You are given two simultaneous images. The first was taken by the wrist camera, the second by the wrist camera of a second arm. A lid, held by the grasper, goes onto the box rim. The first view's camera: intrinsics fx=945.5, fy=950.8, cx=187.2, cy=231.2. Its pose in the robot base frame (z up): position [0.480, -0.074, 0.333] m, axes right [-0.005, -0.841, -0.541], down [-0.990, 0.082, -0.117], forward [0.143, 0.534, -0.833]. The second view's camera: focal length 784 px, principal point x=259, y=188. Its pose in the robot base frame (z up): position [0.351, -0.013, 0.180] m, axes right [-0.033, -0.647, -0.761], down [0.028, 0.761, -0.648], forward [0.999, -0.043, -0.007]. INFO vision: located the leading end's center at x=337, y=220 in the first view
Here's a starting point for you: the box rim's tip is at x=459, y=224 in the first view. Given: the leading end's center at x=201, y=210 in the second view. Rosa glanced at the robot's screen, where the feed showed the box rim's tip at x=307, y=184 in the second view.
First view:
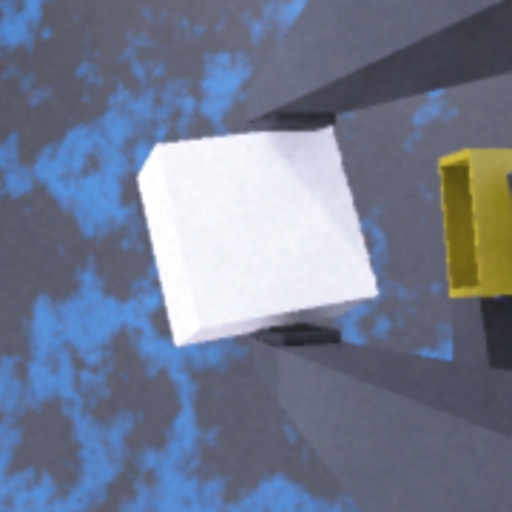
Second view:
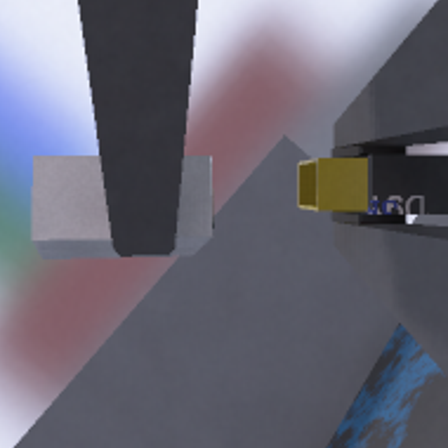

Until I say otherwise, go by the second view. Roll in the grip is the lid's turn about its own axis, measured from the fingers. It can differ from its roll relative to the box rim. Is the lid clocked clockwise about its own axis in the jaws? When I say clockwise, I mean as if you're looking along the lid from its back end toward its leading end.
No
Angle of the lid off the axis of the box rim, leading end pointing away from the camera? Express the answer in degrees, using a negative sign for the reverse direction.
7
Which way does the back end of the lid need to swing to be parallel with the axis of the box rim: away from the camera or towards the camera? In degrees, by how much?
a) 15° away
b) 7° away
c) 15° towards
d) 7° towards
b
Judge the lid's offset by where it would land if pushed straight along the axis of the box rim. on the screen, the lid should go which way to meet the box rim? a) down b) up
b
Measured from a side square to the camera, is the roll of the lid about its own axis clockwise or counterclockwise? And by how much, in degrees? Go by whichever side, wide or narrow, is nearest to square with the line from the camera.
Counterclockwise, 10°
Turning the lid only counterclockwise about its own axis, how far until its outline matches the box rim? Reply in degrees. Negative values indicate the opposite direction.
-11
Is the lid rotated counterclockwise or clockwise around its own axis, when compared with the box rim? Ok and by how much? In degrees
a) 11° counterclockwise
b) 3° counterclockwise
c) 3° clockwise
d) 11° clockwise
a
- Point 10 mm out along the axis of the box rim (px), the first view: x=408, y=225
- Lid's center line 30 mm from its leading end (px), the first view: x=171, y=246
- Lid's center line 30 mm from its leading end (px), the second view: x=42, y=211
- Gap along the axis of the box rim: 20.6 mm
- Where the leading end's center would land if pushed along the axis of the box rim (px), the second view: x=306, y=209
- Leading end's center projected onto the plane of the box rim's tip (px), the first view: x=443, y=218
